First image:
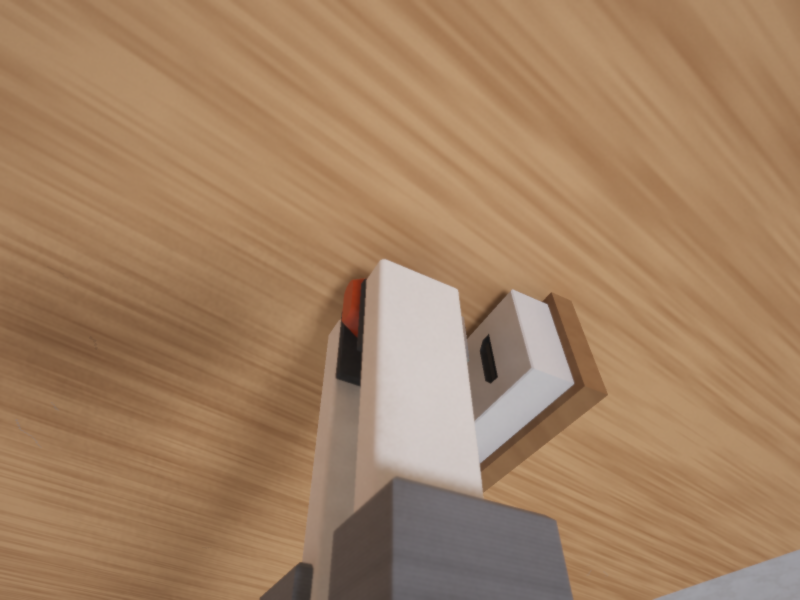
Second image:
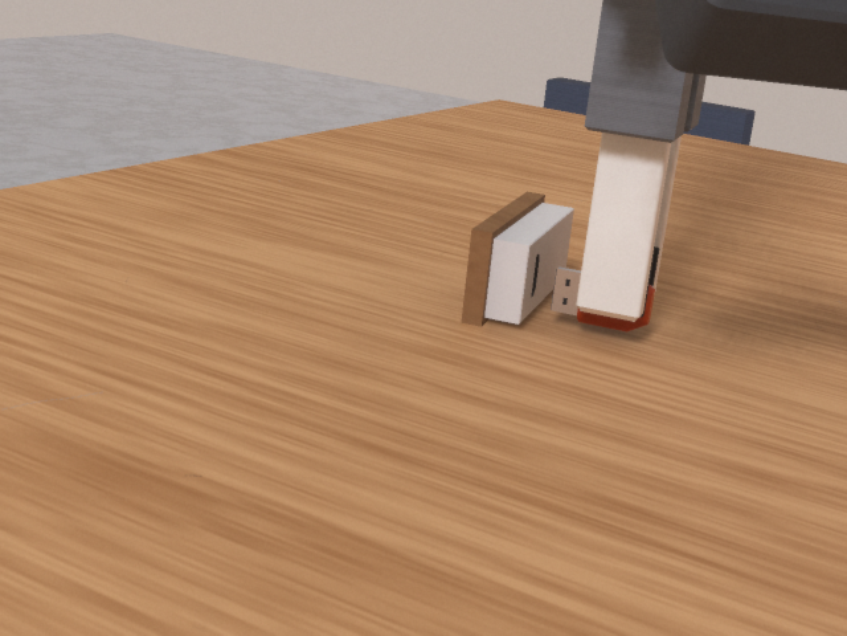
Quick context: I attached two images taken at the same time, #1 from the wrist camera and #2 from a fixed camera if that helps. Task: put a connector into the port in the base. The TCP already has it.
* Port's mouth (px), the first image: (487, 360)
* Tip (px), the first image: (462, 343)
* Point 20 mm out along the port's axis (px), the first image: (417, 334)
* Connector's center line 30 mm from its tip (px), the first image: (352, 302)
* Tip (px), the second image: (555, 288)
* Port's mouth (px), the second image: (535, 275)
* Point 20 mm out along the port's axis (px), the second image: (596, 286)
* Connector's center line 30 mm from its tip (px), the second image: (647, 305)
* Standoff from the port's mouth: 6.7 mm
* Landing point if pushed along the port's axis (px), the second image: (534, 284)
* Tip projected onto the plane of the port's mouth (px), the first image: (484, 351)
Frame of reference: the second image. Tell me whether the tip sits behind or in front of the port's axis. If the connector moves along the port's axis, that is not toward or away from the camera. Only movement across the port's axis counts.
Behind
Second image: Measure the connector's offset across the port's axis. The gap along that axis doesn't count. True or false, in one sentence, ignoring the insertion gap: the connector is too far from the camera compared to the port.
True, it is too far from the camera.
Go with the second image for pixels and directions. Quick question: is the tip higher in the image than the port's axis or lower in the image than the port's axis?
Lower
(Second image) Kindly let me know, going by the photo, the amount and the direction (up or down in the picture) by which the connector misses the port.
Down, 2.9 mm
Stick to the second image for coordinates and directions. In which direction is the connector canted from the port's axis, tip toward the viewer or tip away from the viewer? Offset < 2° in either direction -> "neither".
neither
